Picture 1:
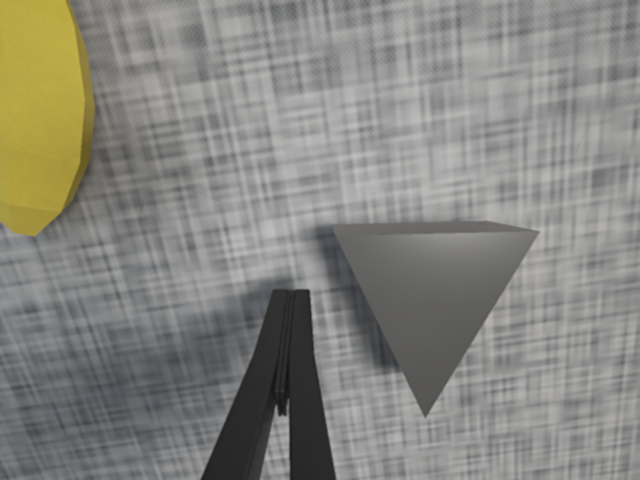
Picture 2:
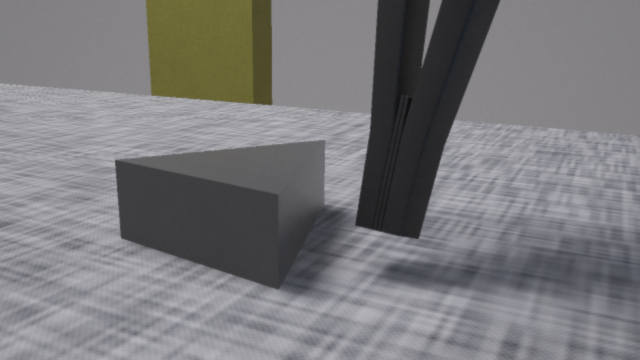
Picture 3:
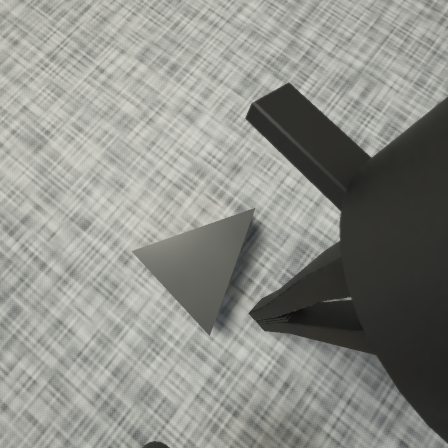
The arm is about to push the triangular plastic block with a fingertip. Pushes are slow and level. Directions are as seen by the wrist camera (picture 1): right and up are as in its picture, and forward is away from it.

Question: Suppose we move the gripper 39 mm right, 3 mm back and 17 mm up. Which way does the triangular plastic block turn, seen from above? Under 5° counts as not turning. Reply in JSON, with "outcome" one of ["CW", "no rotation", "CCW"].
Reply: {"outcome": "CW"}

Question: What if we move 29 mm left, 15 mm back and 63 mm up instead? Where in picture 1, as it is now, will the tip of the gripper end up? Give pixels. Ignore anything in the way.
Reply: [209, 141]
